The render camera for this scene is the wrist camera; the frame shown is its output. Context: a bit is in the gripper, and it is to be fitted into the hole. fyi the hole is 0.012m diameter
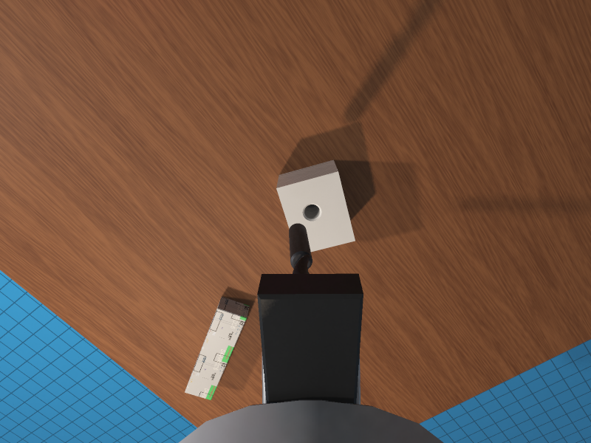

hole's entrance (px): [312, 212]
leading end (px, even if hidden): [297, 231]
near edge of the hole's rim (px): [311, 205]
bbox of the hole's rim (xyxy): [304, 205, 319, 219]
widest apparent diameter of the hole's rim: 16 px
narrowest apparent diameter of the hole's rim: 14 px
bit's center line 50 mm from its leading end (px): [301, 263]
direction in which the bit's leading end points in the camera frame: [-0.04, -0.31, 0.95]
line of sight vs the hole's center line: 21 degrees
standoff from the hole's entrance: 40.8 mm
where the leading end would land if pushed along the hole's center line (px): [297, 209]

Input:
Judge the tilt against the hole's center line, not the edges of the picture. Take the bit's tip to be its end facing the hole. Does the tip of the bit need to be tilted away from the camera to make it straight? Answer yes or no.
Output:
no

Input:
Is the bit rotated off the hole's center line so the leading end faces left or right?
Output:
left

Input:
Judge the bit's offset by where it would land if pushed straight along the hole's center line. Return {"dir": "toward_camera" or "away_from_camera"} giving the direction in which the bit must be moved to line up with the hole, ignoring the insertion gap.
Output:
{"dir": "away_from_camera"}
